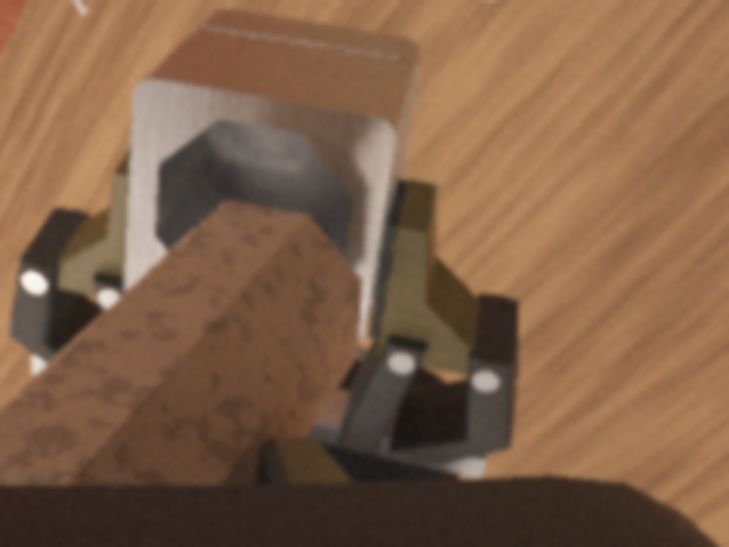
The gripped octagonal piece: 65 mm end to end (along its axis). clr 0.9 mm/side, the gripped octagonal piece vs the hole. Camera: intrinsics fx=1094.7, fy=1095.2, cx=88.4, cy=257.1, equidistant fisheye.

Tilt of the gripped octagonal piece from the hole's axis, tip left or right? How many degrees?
right, 8 deg

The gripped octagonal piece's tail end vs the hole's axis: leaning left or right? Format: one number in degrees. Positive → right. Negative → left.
-8

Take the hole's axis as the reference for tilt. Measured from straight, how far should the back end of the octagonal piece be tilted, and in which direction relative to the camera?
3°, toward the camera

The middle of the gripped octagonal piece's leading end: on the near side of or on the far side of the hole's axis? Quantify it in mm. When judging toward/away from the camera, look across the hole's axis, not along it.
far side, 3.3 mm

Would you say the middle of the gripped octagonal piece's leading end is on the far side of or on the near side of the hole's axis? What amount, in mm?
far side, 3.3 mm

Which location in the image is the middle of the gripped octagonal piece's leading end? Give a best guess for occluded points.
[269, 294]

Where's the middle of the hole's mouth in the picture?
[251, 218]

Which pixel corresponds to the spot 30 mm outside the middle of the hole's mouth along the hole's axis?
[196, 316]

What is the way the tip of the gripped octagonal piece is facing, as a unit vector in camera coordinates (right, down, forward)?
[0.50, -0.42, 0.76]

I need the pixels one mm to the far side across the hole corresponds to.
5.8

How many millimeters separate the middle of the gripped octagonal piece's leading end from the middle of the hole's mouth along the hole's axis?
11.7 mm

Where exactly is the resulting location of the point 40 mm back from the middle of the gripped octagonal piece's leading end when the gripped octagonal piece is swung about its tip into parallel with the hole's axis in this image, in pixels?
[190, 461]

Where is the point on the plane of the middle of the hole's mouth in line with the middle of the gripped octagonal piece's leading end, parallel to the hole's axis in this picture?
[286, 257]
